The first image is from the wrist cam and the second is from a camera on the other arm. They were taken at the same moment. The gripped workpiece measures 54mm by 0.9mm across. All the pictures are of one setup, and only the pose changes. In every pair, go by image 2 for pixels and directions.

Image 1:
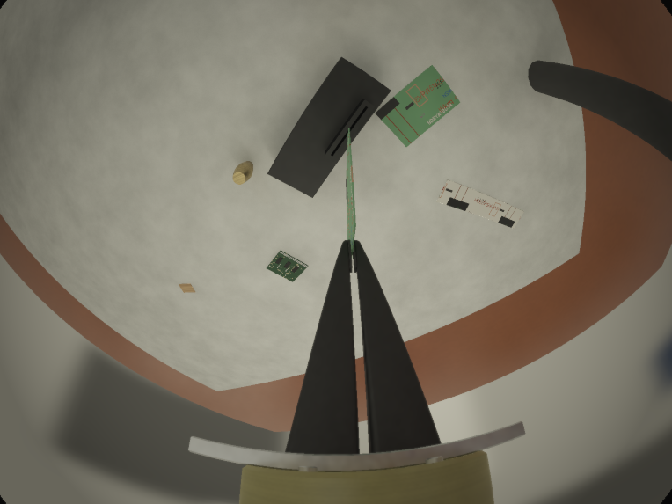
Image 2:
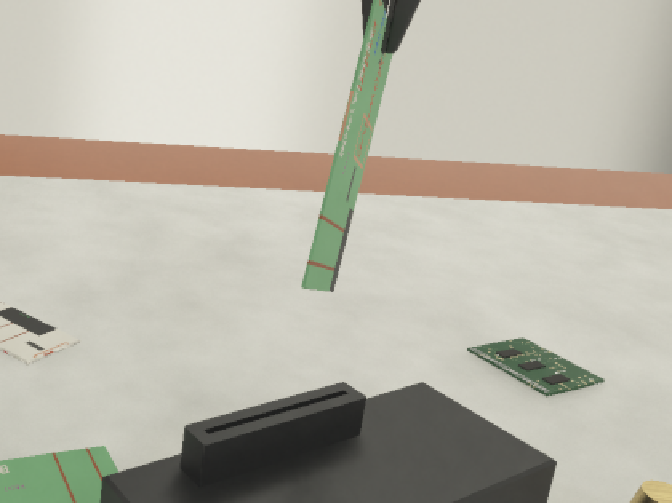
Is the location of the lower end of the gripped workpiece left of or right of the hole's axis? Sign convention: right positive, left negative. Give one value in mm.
5.9
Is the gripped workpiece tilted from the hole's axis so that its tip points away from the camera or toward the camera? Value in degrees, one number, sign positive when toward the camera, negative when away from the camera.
20
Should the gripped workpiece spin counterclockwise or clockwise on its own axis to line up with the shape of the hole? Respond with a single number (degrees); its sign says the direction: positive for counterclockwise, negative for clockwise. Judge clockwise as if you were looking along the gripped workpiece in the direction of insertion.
-33
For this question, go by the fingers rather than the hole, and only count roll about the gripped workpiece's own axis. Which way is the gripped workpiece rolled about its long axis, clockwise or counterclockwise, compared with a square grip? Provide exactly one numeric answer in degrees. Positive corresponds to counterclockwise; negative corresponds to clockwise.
0
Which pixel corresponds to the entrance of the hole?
x=280, y=410

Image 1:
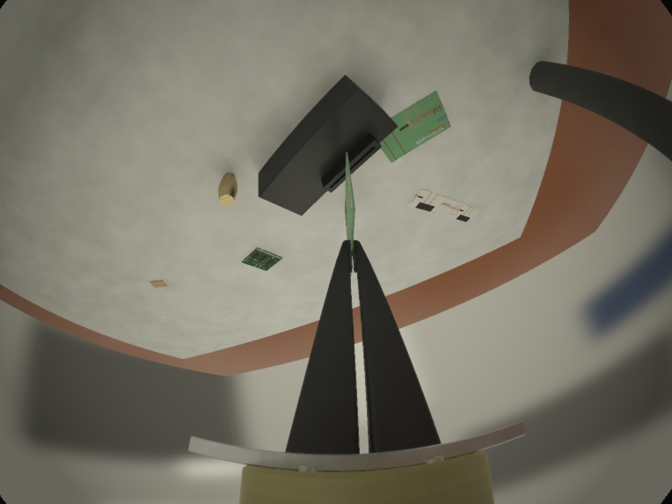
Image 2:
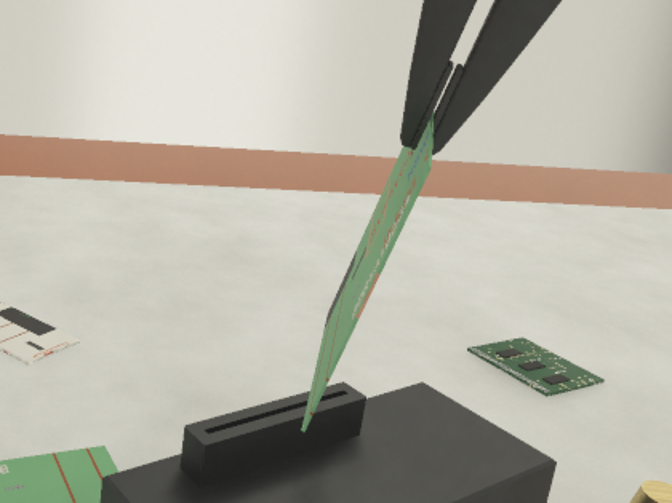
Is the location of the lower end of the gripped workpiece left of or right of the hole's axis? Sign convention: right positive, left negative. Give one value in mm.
8.7
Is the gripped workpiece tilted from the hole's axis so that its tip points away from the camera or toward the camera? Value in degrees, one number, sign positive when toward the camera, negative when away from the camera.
-15
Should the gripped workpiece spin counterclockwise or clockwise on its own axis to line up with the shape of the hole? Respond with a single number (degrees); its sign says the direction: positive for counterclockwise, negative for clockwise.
-42
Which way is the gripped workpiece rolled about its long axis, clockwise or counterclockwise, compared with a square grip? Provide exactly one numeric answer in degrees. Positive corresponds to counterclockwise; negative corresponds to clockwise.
0
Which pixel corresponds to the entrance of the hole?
x=280, y=410

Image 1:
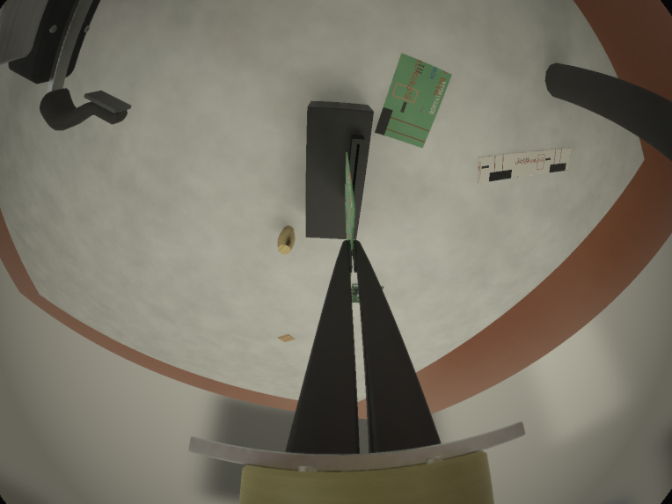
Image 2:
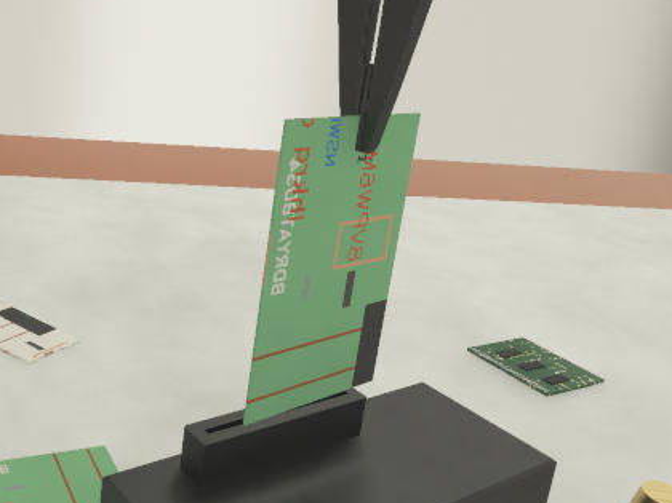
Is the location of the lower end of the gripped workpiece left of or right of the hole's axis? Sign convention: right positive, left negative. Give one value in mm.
8.7
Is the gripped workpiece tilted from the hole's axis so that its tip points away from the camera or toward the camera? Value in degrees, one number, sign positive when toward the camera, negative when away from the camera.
0
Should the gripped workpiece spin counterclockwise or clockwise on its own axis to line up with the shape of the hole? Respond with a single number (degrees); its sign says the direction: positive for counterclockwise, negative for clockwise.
-4
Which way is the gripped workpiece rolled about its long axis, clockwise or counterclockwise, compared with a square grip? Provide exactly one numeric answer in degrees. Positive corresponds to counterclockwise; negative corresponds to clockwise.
0
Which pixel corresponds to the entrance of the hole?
x=280, y=410

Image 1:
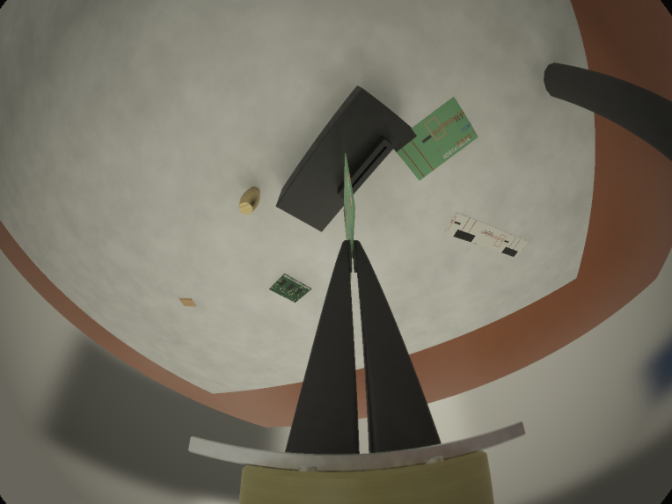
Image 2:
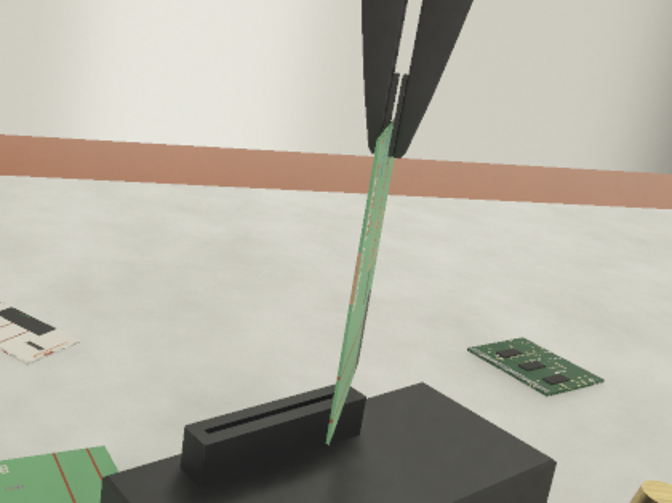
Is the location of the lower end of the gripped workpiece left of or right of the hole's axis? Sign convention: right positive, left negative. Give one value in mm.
17.9
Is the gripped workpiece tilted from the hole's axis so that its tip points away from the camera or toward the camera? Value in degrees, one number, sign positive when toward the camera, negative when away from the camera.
0
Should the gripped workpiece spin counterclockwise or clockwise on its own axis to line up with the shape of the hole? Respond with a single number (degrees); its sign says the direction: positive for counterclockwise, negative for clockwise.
-36
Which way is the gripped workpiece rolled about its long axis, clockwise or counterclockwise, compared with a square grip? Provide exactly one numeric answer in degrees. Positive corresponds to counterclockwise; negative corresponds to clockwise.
0
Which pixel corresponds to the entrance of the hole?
x=280, y=410

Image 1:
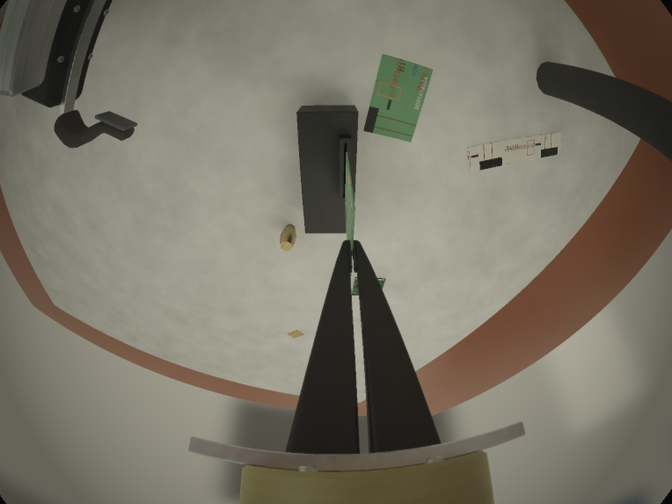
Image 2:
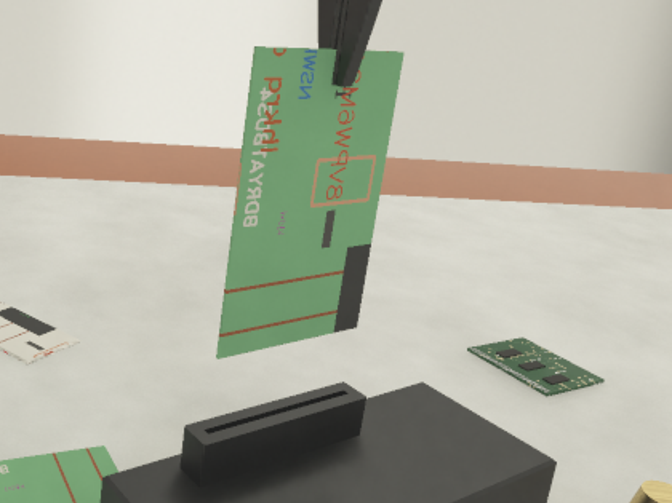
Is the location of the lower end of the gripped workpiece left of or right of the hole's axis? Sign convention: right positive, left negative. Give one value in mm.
0.0
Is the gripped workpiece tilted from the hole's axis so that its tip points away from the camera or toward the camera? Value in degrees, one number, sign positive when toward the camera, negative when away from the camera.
0
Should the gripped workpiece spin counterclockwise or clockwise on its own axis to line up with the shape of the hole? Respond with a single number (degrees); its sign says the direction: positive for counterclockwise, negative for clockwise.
0
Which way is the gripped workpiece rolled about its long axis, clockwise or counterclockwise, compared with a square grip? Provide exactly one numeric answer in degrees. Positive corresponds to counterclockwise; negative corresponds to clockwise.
0
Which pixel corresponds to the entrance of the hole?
x=280, y=410

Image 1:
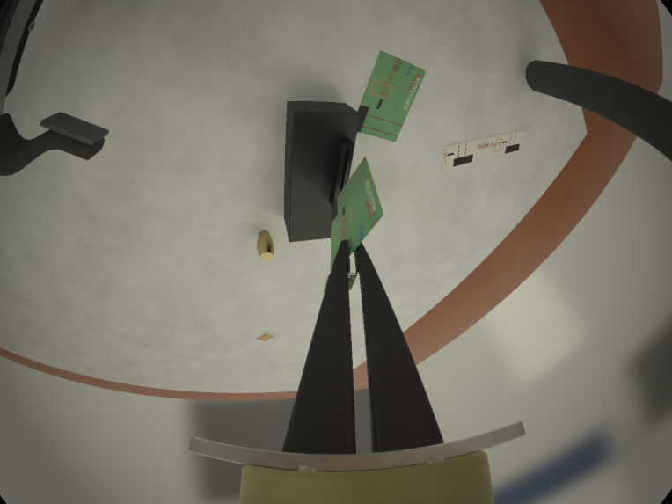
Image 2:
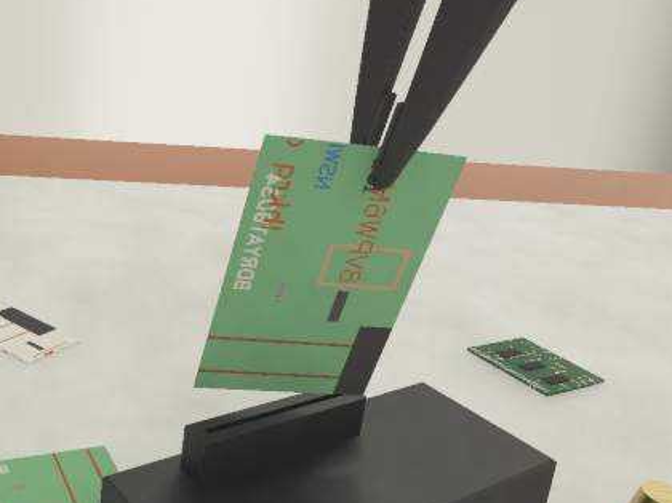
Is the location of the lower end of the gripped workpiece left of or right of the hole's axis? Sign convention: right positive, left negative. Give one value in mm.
-1.1
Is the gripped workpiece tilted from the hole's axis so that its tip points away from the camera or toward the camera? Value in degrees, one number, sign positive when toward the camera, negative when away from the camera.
-14
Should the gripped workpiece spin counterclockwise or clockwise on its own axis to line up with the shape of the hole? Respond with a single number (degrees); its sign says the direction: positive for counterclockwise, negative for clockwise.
23
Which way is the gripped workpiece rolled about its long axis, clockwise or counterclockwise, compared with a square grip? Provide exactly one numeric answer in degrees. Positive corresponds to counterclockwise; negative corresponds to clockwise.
-30
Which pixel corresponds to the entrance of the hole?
x=280, y=410
